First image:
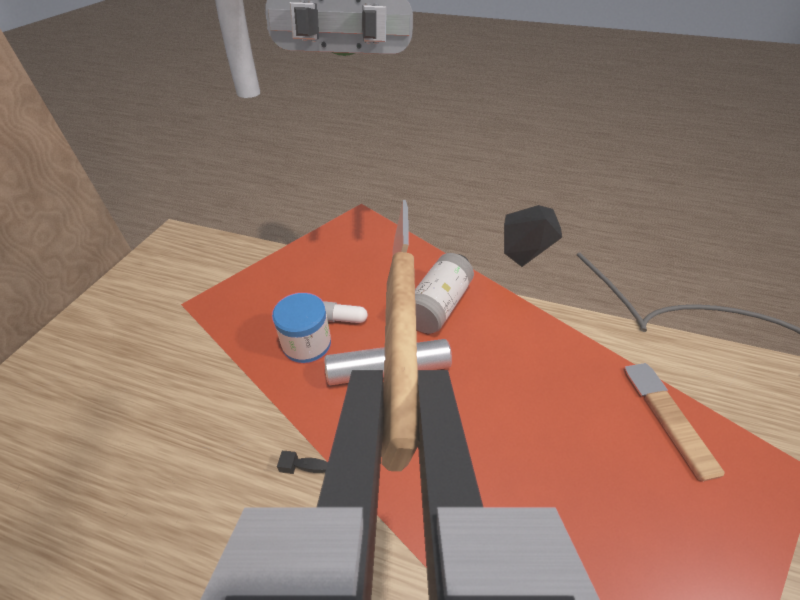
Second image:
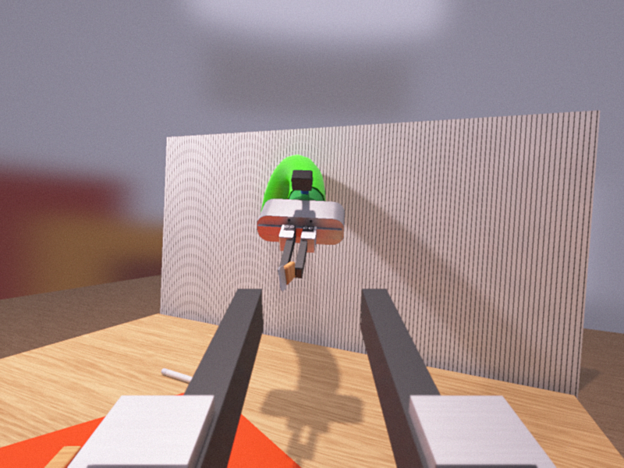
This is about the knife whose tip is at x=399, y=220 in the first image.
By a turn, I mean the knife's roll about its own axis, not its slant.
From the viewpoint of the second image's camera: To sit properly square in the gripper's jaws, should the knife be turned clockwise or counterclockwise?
Clockwise
